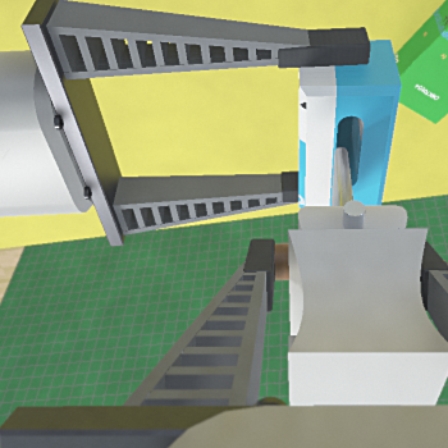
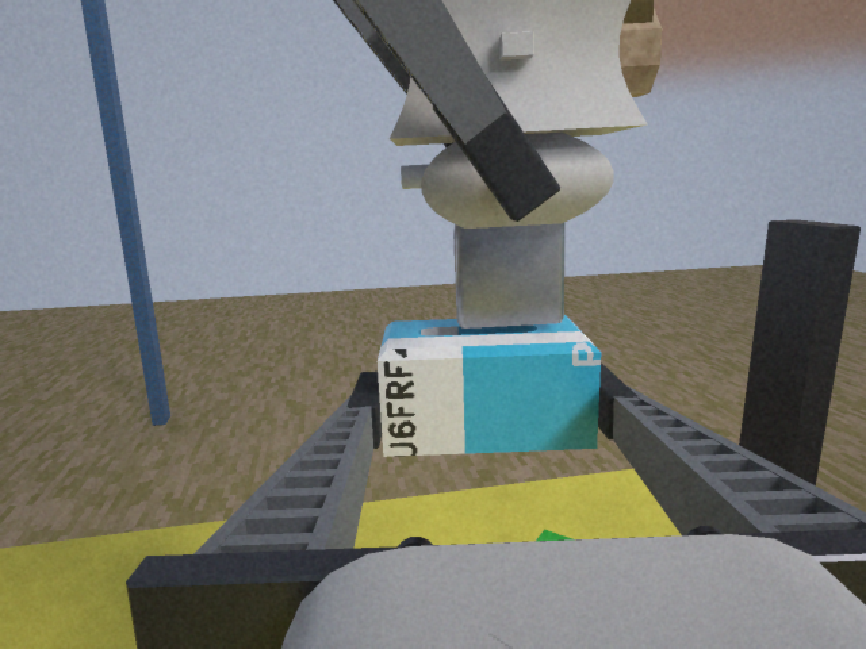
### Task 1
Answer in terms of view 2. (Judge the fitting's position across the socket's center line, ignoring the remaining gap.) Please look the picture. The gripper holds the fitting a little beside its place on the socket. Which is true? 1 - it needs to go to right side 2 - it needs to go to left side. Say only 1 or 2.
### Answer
2
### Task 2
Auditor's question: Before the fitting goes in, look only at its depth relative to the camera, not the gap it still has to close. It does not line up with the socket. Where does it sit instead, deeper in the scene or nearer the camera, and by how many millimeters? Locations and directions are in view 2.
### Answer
Nearer the camera, 1.7 mm
